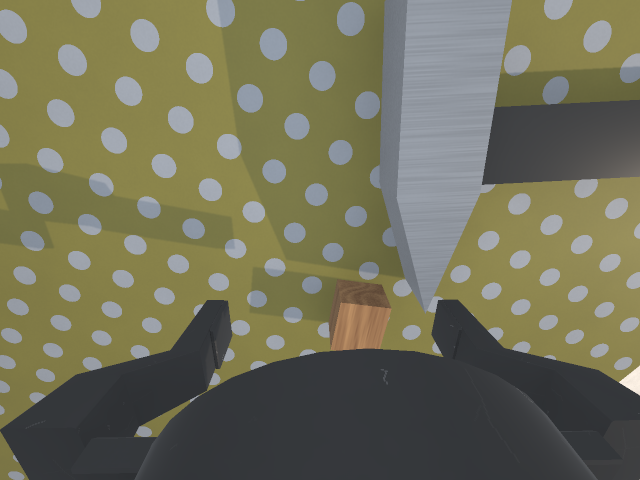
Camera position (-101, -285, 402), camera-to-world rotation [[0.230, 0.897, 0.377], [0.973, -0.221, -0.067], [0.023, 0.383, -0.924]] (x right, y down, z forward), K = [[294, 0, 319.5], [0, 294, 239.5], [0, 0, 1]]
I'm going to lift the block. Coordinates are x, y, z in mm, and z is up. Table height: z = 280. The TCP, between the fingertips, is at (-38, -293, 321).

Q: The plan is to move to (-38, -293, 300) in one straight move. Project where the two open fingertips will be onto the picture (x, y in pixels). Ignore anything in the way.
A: (243, 285) and (414, 285)

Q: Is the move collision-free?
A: No
